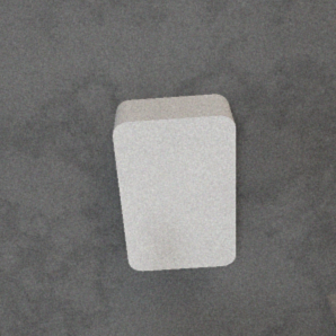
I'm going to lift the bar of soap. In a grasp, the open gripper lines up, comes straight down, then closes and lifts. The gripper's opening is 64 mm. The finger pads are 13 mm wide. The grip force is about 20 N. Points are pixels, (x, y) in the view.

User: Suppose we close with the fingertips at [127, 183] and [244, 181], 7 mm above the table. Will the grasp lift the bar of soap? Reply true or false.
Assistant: false
